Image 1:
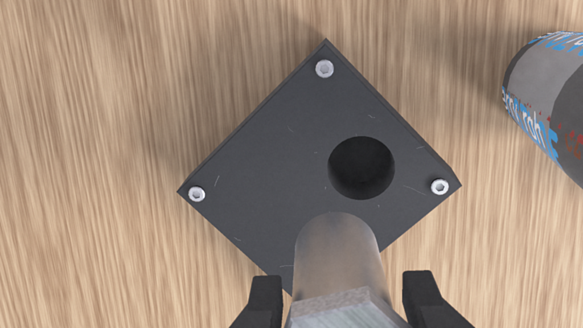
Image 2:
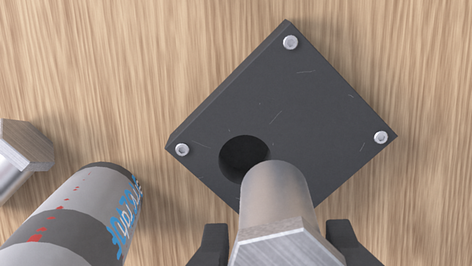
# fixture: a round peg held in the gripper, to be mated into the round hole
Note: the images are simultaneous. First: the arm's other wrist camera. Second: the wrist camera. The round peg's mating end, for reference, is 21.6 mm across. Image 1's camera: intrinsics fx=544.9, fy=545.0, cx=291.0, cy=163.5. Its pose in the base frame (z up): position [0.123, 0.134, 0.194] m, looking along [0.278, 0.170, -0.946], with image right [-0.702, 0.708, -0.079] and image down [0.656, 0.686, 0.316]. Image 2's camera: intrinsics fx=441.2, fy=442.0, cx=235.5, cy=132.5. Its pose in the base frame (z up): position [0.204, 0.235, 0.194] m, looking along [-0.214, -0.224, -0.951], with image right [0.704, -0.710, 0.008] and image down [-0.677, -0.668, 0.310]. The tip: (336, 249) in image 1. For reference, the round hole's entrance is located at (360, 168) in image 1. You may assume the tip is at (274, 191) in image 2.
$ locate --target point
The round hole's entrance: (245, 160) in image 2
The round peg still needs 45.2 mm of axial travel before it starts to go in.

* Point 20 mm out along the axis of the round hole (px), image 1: (363, 190)
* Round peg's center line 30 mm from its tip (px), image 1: (342, 315)
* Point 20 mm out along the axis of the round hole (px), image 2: (246, 179)
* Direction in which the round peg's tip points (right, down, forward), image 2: [0.04, -0.31, 0.95]
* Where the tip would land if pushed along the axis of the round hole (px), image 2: (264, 144)
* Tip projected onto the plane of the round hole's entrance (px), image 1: (336, 188)

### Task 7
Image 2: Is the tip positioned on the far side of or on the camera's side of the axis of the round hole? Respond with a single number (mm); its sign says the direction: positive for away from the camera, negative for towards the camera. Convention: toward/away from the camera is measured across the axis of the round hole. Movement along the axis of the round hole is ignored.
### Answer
-6.1

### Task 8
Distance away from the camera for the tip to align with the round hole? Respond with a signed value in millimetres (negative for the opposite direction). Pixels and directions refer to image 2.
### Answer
+6.1

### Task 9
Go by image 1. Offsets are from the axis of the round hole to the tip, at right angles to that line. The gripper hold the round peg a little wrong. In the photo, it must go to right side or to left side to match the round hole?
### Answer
Right side
